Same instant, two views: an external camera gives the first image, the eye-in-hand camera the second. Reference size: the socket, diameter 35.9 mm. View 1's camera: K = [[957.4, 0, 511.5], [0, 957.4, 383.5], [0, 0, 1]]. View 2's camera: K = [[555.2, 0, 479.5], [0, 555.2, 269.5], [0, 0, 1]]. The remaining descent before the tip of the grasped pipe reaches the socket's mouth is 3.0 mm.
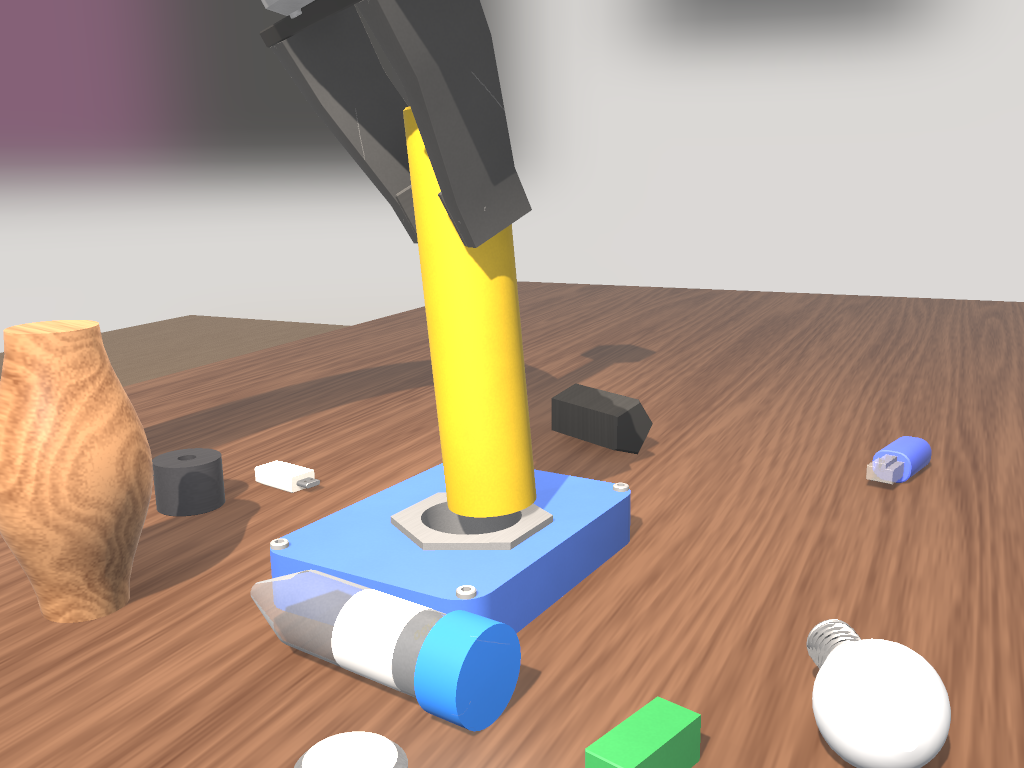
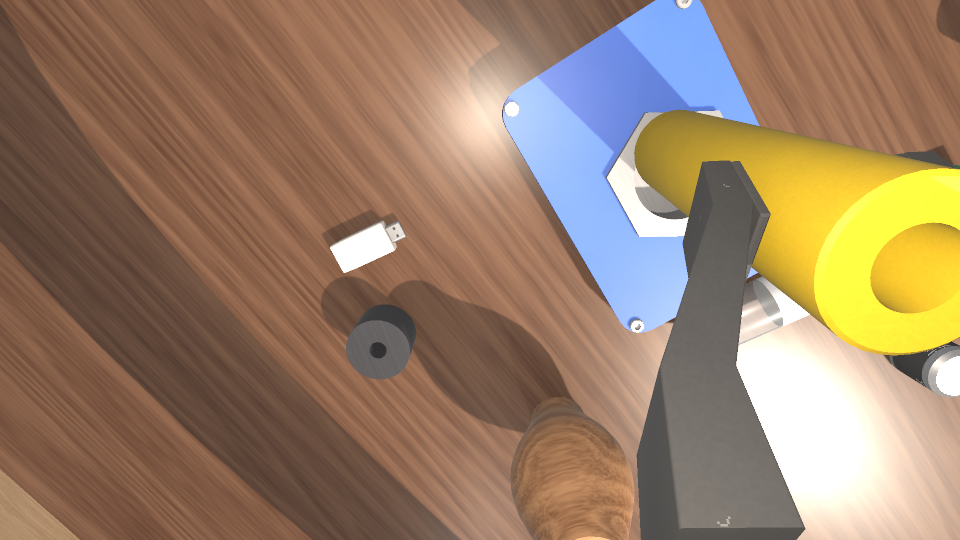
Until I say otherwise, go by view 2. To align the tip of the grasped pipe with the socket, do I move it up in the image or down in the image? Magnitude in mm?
down, 8.7 mm
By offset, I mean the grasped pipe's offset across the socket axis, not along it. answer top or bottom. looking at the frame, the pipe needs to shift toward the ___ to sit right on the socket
bottom
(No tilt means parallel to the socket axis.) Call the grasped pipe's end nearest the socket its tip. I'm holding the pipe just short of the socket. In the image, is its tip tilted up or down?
Up
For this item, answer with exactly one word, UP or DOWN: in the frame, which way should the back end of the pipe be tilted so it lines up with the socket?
UP
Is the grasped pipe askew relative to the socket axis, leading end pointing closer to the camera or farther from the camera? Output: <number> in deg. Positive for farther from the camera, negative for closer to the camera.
0
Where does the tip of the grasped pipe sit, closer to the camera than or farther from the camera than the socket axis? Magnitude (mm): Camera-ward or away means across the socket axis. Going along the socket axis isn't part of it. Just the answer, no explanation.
closer, 5.3 mm
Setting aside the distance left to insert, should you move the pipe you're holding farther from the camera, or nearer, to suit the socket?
Farther
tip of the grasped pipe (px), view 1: [492, 500]
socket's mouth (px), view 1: [471, 515]
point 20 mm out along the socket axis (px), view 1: [470, 461]
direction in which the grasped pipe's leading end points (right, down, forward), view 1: [0.09, 0.97, 0.23]
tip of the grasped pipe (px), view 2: [675, 151]
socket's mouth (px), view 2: [678, 175]
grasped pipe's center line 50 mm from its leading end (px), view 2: [721, 173]
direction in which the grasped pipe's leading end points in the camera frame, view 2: [0.04, -0.34, 0.94]
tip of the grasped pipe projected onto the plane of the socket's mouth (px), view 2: [673, 151]
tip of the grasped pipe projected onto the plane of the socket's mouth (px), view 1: [492, 508]
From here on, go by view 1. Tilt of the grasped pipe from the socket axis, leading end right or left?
right
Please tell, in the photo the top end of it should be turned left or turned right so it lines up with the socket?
right
